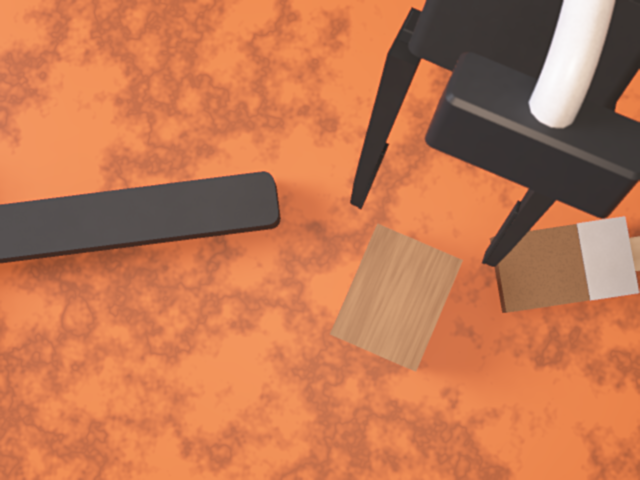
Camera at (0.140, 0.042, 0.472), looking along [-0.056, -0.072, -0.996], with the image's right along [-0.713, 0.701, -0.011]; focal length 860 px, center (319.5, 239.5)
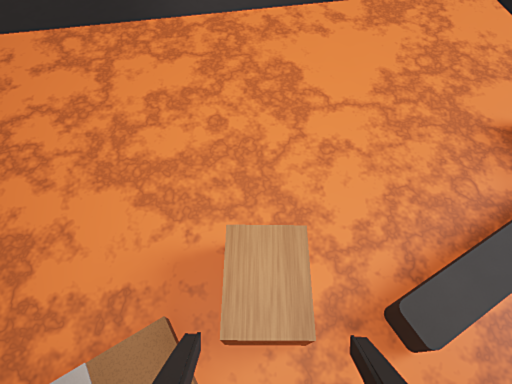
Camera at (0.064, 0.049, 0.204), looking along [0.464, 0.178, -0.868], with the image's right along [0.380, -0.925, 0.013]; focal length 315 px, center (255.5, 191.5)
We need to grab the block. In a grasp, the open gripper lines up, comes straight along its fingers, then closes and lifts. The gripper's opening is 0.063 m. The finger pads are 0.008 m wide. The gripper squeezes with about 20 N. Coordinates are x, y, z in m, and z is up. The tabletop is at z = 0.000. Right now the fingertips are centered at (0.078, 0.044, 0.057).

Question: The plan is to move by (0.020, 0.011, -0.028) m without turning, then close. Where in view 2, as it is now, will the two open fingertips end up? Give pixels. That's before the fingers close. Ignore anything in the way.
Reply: (207, 298) and (325, 301)

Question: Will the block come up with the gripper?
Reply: Yes.
